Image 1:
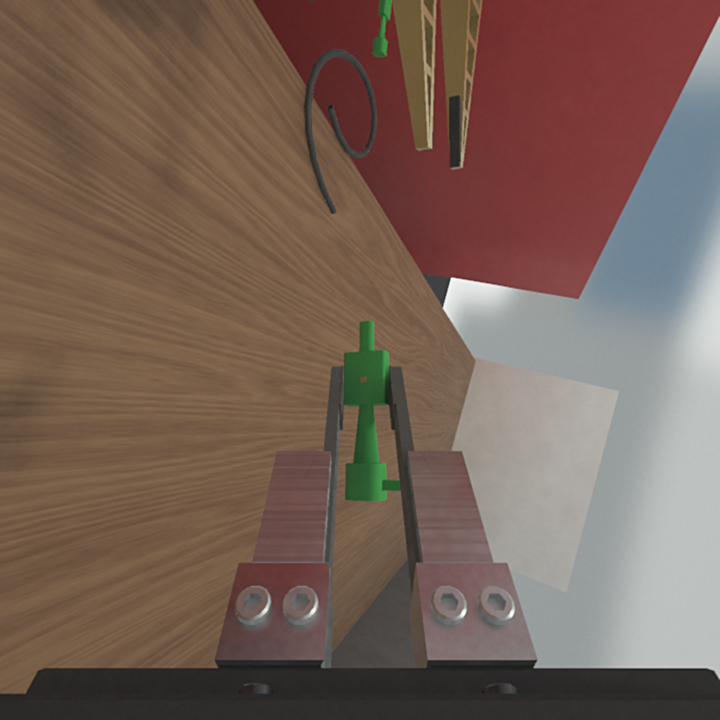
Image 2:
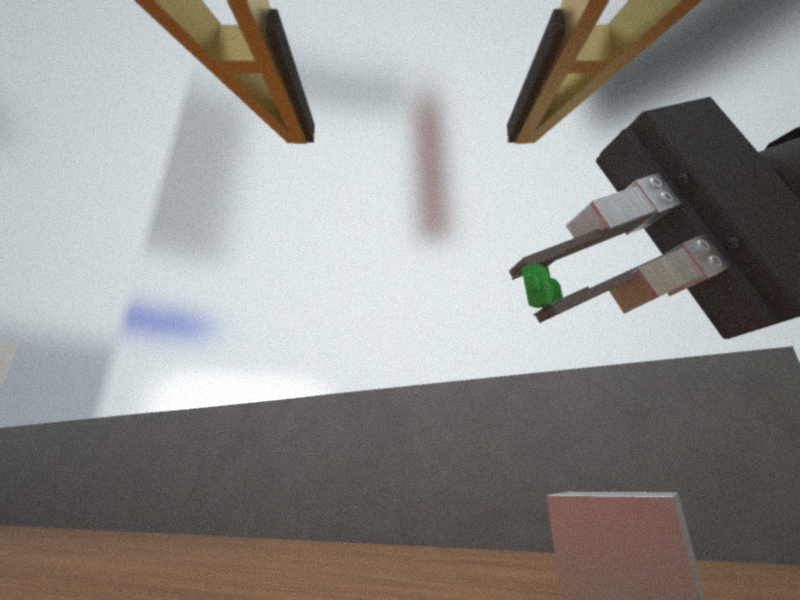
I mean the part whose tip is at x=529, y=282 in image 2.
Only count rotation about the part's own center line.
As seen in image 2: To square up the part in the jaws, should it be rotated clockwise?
No
